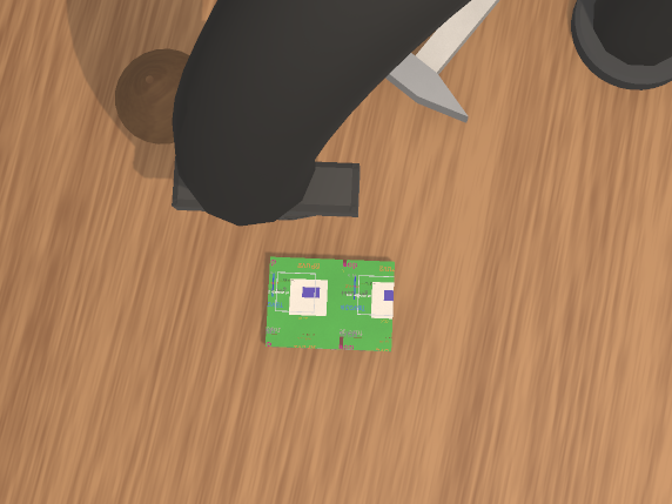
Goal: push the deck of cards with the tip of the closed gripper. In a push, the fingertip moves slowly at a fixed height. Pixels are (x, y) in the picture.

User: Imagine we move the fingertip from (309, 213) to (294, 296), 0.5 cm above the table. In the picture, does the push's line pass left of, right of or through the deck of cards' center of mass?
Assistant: Left of it

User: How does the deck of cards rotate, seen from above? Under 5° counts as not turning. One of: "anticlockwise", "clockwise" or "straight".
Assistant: anticlockwise
